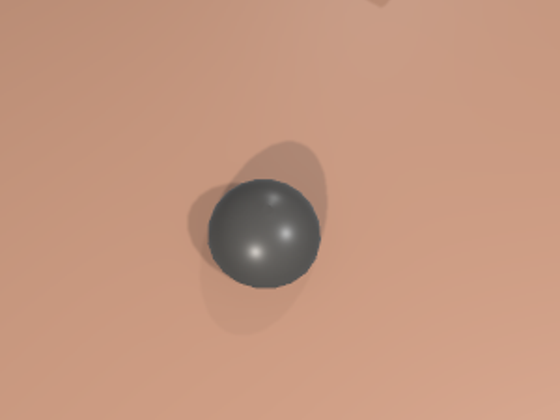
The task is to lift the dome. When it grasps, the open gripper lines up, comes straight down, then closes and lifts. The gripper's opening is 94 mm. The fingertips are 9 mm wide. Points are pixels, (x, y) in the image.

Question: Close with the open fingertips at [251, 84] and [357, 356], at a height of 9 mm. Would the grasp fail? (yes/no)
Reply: yes
